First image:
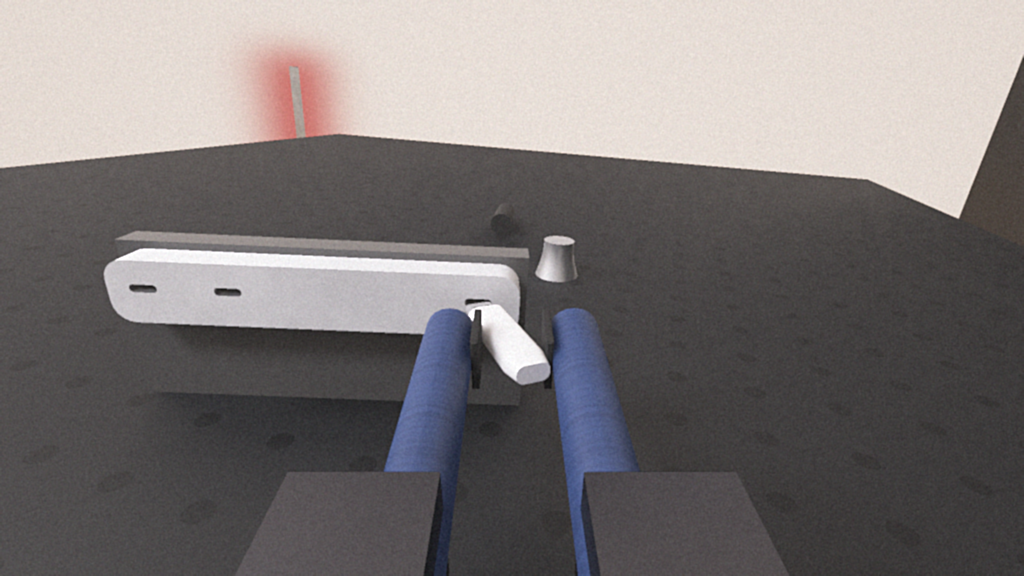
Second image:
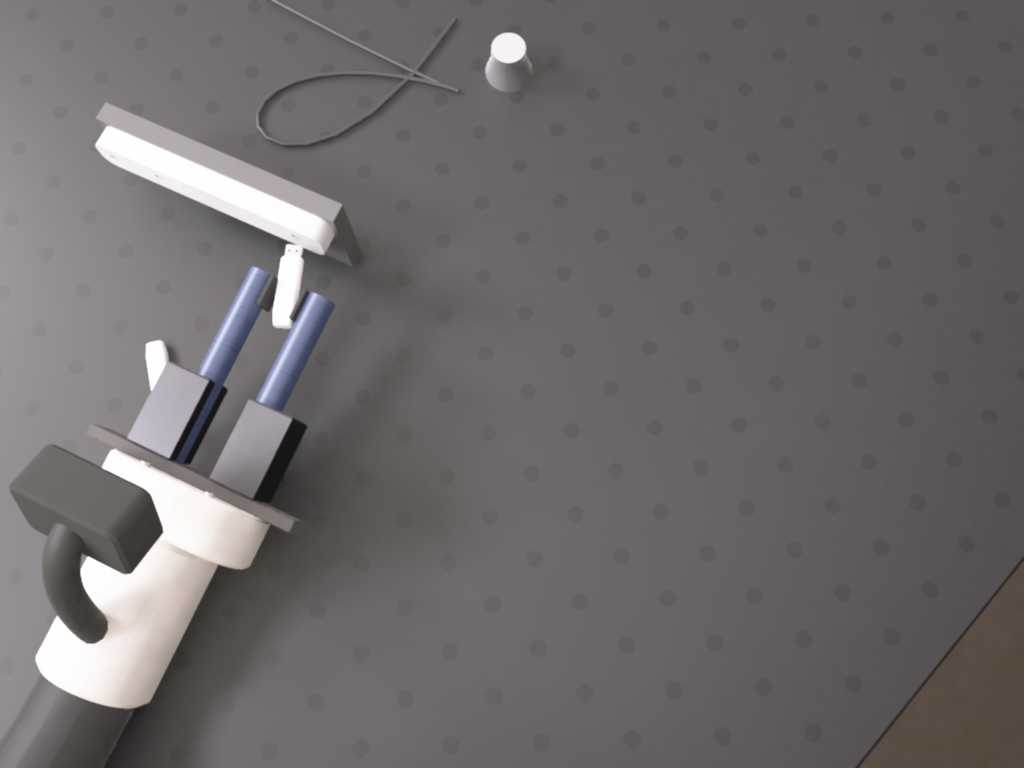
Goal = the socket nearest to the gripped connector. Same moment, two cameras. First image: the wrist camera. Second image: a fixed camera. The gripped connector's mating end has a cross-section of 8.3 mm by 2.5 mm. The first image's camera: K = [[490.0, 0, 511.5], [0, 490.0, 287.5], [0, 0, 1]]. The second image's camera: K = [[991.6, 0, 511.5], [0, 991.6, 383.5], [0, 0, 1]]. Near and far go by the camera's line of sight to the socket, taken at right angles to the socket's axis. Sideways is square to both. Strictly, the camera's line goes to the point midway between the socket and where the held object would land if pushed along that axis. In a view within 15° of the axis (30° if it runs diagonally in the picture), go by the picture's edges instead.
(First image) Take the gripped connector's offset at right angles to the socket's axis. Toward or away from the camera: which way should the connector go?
Away from the camera
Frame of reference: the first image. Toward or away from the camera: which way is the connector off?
Toward the camera
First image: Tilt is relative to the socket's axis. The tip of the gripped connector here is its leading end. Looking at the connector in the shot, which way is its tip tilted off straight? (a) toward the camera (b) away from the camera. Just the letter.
b
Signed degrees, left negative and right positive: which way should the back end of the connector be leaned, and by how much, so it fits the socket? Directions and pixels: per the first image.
-20.3°
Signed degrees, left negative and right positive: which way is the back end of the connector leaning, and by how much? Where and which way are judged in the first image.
+20.3°
